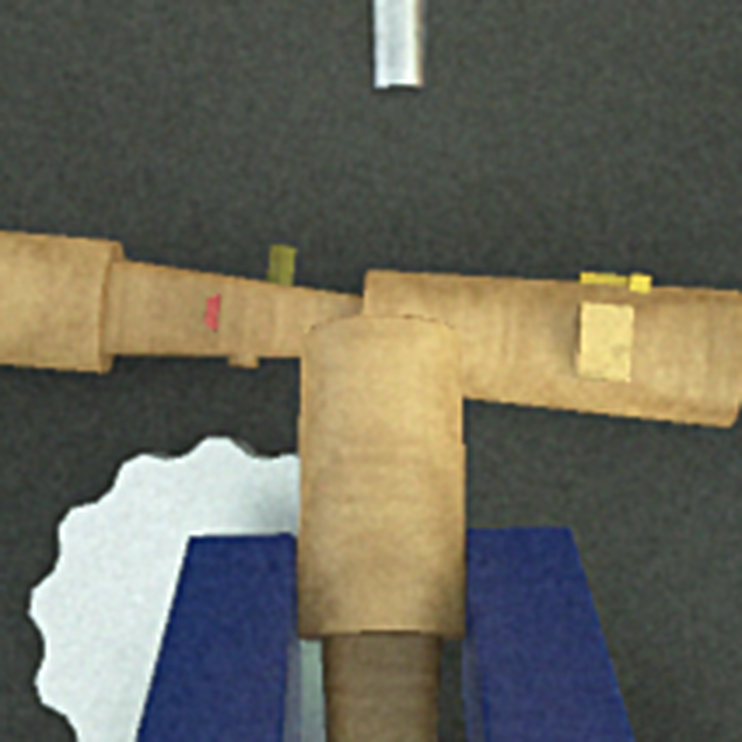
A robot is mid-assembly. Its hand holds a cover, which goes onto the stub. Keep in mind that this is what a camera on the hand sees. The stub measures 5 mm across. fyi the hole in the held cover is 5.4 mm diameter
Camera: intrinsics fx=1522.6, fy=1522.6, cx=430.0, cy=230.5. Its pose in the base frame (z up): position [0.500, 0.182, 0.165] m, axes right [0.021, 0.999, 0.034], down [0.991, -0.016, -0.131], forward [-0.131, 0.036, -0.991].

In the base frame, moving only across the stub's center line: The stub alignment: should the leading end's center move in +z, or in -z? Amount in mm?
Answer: 0 mm

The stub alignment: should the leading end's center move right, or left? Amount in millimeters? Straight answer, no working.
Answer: right, 2 mm

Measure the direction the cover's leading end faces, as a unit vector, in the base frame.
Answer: [-0.98, 0.02, -0.21]

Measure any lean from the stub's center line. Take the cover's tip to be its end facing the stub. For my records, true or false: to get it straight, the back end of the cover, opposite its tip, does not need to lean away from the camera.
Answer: False

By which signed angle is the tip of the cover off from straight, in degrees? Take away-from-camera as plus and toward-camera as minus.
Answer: +12°

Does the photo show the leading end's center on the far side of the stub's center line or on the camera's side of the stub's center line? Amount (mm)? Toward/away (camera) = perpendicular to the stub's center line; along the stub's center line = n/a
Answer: 0 mm
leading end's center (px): x=381, y=335
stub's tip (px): x=399, y=90
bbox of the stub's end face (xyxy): [371, 84, 428, 96]
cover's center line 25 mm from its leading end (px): x=381, y=639
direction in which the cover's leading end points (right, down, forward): [-0.01, -0.94, 0.34]
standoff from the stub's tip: 21 mm
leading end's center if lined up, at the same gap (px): x=404, y=335
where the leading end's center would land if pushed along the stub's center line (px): x=377, y=89
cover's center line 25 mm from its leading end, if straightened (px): x=386, y=637
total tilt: 12 deg
